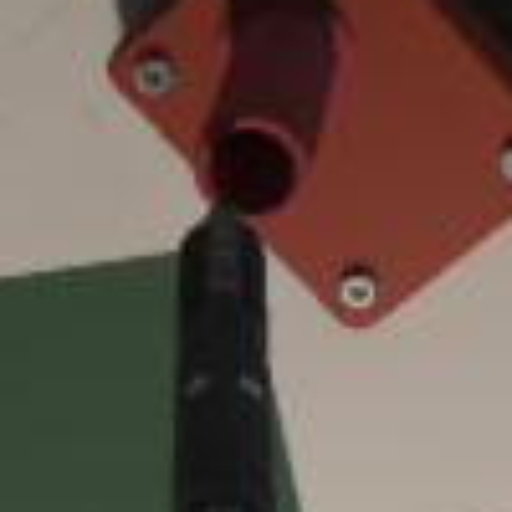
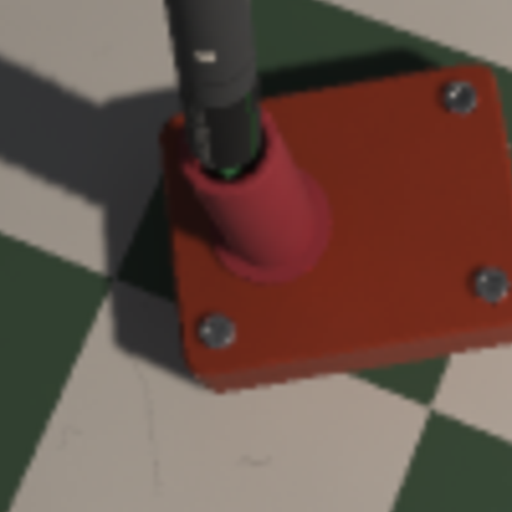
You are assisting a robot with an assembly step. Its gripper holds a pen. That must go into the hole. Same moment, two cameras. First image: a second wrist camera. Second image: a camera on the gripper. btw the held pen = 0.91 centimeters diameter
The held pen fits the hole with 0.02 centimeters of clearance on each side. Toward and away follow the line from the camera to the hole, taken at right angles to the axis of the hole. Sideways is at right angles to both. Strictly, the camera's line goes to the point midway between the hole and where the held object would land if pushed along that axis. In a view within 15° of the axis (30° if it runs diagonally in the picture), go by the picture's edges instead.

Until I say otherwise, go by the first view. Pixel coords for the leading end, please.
(221, 199)
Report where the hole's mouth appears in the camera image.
(250, 170)
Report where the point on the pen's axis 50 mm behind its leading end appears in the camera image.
(222, 424)
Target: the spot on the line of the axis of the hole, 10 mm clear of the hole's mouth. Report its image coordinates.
(240, 204)
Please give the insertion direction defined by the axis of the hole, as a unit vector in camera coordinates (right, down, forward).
[0.14, -0.42, 0.89]
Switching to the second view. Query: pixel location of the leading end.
(230, 175)
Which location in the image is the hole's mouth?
(226, 144)
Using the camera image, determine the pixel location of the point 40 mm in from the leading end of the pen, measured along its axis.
(213, 52)
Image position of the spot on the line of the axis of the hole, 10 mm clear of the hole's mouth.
(213, 121)
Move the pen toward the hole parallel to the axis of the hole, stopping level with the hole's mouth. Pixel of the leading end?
(231, 177)
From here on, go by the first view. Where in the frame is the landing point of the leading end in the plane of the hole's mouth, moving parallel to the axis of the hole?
(222, 195)
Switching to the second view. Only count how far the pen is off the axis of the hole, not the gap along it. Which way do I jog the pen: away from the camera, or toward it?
away
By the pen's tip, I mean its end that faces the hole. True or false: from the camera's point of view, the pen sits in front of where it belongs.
True
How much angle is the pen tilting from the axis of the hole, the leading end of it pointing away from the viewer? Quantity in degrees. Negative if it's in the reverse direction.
0
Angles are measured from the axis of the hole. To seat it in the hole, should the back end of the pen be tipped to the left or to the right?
left
